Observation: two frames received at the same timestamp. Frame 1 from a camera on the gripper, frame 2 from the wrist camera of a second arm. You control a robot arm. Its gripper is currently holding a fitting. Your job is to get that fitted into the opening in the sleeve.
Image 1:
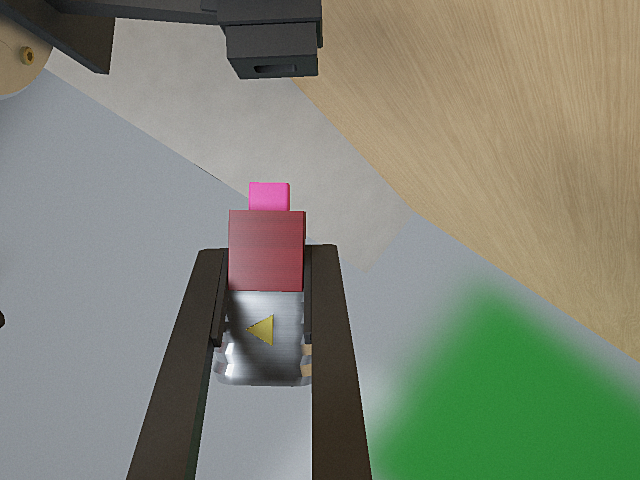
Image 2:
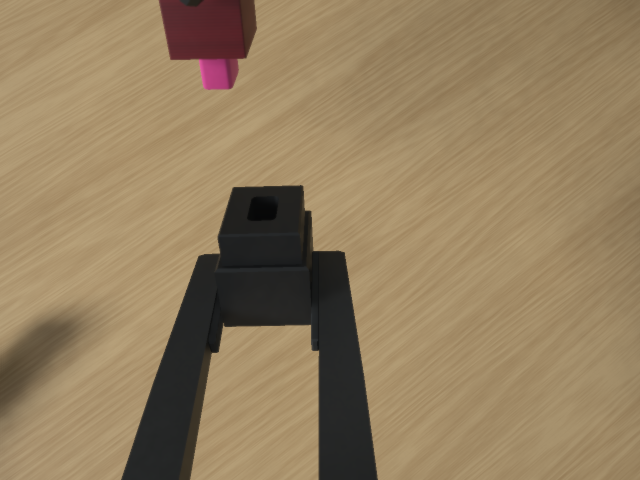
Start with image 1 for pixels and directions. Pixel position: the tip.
(269, 183)
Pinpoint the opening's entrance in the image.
(275, 68)
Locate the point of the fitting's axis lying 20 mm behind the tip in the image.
(268, 266)
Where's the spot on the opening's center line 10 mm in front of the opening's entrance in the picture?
(277, 109)
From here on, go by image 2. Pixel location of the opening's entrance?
(263, 208)
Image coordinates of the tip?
(221, 80)
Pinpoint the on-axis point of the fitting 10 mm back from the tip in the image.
(213, 22)
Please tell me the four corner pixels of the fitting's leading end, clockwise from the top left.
(212, 71), (238, 71), (232, 89), (203, 89)
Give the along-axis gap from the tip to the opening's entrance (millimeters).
28.4
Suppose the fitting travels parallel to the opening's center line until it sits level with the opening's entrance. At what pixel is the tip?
(240, 213)
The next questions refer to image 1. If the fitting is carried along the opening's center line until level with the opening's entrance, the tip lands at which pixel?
(264, 63)
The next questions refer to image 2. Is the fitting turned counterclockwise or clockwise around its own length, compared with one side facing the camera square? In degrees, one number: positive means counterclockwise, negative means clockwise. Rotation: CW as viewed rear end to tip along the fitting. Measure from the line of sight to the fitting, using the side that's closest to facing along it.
-12
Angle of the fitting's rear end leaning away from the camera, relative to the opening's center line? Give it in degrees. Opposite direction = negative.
-4
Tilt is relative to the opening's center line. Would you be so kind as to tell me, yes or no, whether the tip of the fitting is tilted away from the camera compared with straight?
Yes
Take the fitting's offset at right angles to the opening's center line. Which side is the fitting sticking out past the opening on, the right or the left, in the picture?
left
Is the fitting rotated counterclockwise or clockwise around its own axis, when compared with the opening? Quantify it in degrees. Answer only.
0°
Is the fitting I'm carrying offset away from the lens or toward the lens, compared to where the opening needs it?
It's offset toward the lens.
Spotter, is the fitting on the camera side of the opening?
Yes
